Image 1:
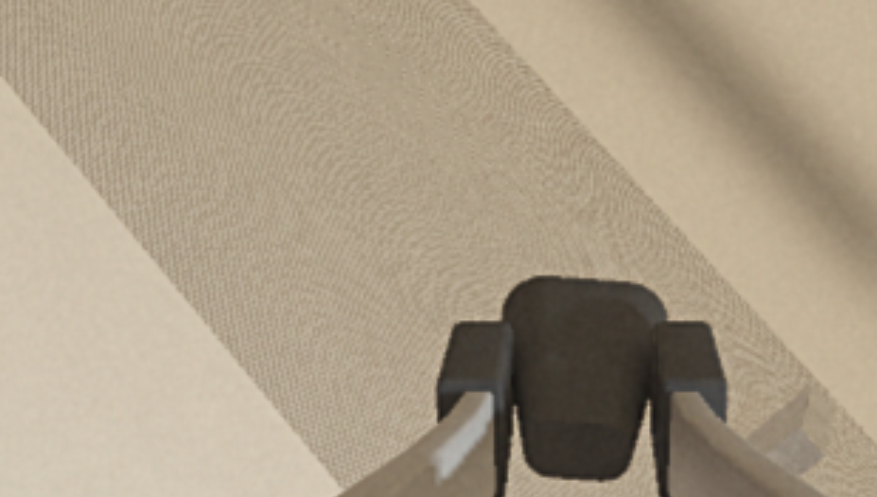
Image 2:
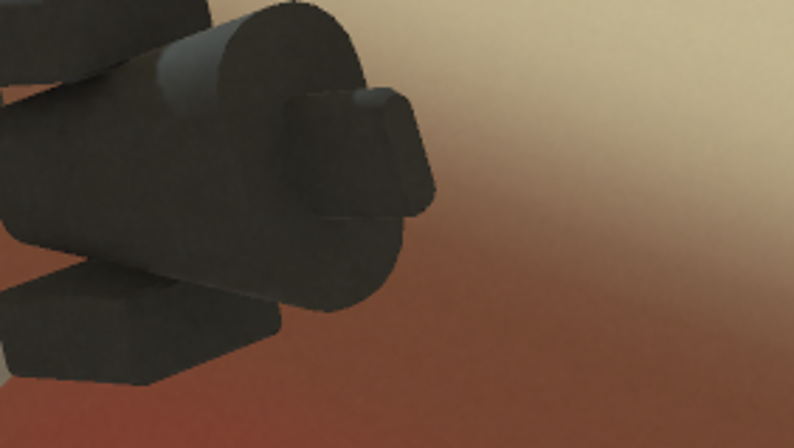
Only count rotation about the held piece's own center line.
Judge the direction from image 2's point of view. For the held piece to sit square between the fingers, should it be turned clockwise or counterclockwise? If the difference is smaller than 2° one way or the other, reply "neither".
Clockwise
